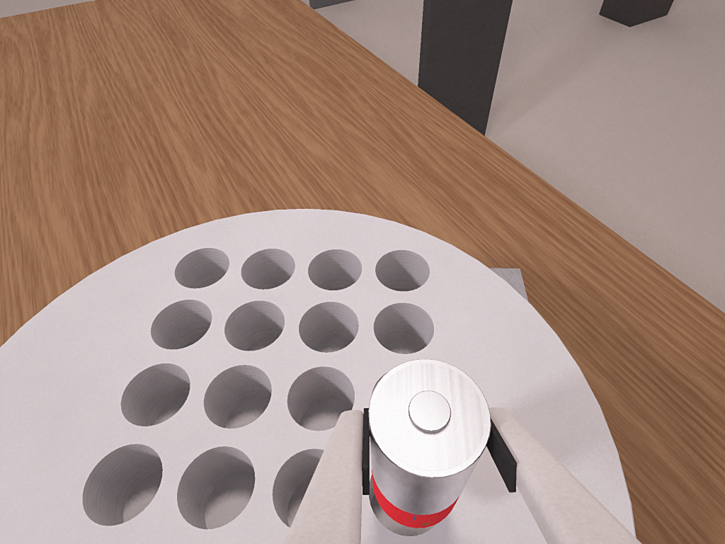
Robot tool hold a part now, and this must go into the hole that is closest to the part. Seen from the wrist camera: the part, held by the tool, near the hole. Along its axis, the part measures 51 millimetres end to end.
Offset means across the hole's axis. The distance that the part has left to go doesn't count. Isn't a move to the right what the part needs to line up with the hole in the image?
No

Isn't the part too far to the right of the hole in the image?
Yes

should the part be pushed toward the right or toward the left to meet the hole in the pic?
toward the left

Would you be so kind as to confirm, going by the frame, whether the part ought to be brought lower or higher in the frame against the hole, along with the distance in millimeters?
Higher, 2.8 mm

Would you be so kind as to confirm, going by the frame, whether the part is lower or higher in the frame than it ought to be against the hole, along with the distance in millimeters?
Lower, 2.8 mm

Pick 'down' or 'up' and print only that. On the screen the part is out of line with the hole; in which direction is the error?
down
